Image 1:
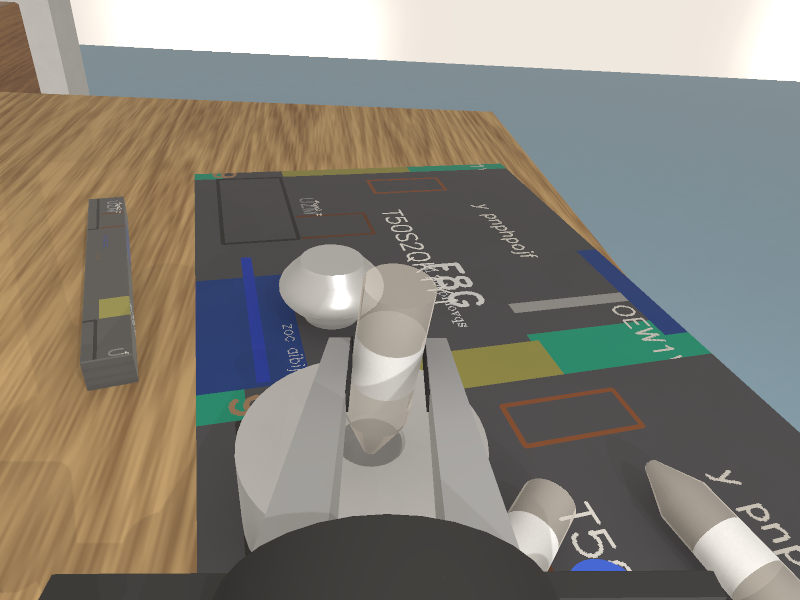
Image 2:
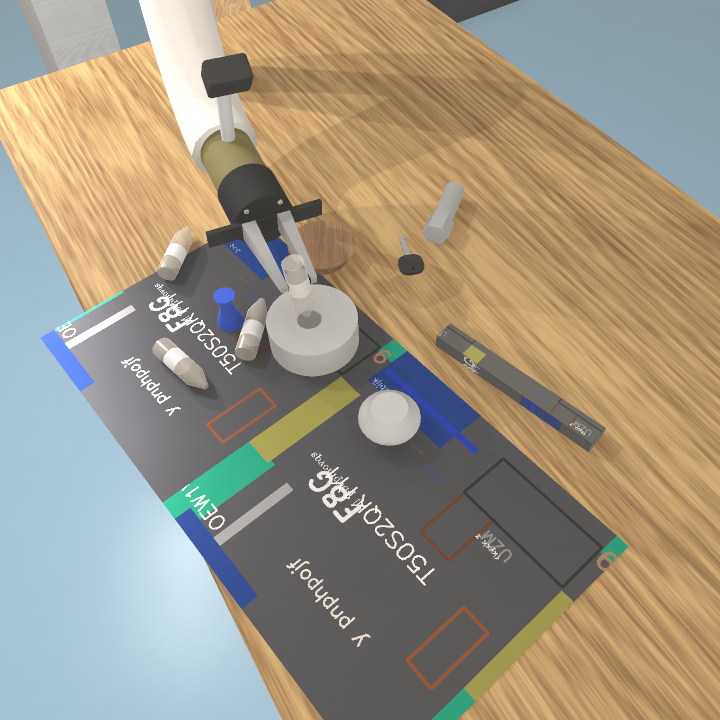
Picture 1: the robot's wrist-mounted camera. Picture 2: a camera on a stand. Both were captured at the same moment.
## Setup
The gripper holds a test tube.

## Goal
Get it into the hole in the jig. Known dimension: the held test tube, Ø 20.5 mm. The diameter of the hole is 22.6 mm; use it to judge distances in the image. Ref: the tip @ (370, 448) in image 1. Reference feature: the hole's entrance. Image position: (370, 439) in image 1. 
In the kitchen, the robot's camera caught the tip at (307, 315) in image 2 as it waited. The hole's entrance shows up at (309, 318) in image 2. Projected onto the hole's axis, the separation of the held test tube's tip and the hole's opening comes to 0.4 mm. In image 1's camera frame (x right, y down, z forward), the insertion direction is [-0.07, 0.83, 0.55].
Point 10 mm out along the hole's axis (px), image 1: (371, 418)
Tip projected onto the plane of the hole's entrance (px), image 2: (307, 315)
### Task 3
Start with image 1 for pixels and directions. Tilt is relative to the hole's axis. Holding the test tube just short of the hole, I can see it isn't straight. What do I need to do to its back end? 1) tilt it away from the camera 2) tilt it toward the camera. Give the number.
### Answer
1
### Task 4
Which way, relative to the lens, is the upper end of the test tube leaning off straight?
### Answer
Toward the lens
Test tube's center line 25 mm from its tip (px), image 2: (302, 297)
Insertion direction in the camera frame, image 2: [0.03, 0.59, 0.81]
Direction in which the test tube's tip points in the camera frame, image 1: [-0.15, 0.78, 0.61]
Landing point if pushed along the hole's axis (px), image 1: (370, 448)
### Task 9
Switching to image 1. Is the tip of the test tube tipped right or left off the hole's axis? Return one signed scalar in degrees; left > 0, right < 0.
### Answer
+4
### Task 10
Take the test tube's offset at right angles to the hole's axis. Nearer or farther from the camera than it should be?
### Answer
nearer
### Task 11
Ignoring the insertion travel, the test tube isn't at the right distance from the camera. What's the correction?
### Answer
Move it farther from the camera.
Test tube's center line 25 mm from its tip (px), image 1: (379, 398)
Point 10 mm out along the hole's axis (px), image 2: (308, 312)
